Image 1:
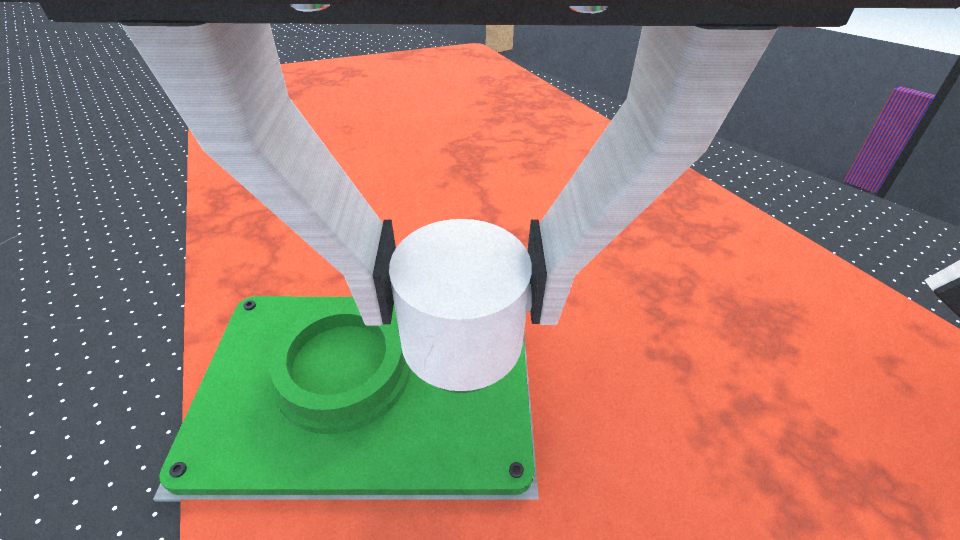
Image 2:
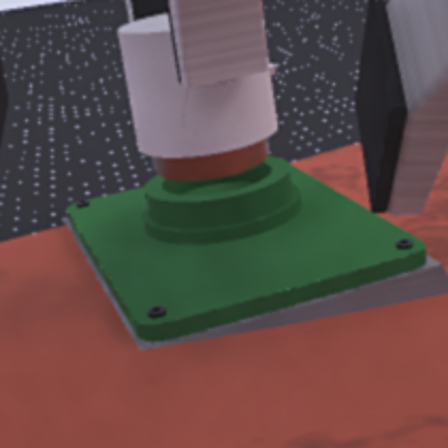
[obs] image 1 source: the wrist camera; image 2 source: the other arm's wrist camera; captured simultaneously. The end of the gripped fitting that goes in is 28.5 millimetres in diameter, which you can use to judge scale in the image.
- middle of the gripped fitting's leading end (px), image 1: (462, 352)
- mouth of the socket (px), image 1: (336, 351)
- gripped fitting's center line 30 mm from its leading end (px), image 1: (461, 281)
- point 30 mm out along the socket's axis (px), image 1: (316, 290)
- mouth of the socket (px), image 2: (216, 177)
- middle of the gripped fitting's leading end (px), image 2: (212, 163)
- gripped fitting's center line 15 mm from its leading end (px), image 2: (202, 104)
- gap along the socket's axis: 16.2 mm
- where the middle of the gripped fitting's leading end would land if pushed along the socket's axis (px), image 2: (222, 225)
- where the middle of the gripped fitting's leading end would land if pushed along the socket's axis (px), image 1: (463, 382)
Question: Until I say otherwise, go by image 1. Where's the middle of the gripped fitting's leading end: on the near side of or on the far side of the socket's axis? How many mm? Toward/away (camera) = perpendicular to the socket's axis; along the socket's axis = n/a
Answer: near side, 22.4 mm
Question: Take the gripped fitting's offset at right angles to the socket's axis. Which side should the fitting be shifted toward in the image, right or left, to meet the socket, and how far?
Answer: Left, 37.6 mm
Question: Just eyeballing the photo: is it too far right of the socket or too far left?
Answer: It's too far right.
